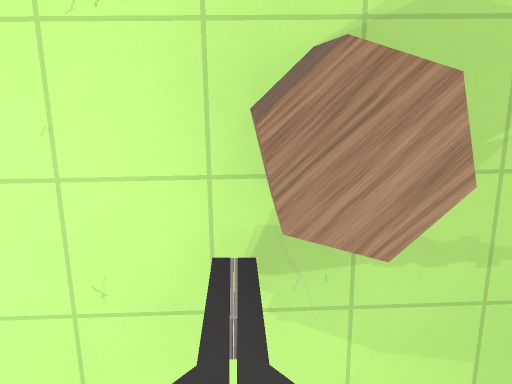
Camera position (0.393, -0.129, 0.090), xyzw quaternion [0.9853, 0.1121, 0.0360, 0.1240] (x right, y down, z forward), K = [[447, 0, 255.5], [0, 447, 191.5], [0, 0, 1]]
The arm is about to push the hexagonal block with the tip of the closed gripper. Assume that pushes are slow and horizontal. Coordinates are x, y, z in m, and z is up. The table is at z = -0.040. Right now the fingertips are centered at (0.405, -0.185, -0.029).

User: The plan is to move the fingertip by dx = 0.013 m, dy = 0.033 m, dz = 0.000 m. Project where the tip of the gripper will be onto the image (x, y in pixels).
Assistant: (308, 180)

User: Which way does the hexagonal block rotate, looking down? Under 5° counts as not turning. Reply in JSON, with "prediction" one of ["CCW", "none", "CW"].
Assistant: {"prediction": "none"}
